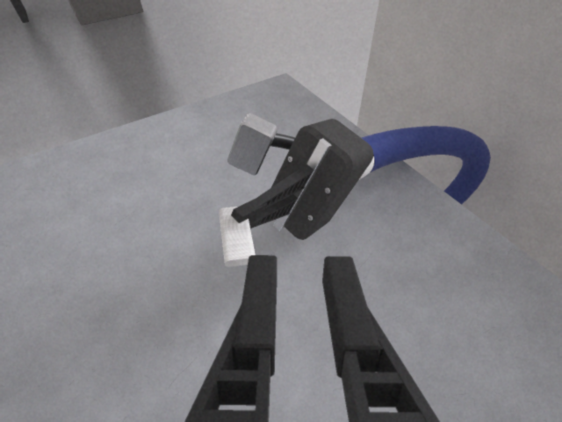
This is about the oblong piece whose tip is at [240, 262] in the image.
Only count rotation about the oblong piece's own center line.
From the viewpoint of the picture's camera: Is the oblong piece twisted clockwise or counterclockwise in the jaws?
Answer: Counterclockwise
